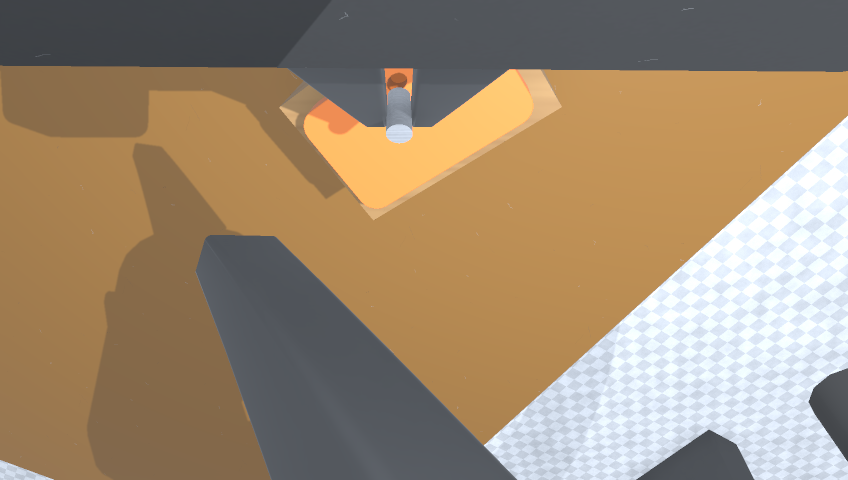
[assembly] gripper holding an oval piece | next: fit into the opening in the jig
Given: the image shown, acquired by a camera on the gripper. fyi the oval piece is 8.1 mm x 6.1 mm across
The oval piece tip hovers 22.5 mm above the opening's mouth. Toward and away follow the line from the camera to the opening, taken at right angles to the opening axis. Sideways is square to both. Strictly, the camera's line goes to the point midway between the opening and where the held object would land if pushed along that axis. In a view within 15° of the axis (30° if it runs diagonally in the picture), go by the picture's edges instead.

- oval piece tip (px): (399, 95)
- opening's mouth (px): (396, 82)
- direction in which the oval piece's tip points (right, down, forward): [-0.04, -0.55, 0.83]
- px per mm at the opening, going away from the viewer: 2.5
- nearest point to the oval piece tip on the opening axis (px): (390, 100)
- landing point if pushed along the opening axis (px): (404, 78)

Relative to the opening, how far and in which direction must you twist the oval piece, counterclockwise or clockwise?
Twist it 36° counterclockwise.

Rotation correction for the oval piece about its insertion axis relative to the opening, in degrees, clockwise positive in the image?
-36

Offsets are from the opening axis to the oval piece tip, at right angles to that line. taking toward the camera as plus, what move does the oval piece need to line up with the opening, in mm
-2.6 mm

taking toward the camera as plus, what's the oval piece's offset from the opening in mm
+2.6 mm

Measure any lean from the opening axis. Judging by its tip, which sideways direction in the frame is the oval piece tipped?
Left

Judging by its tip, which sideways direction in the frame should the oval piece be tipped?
Right
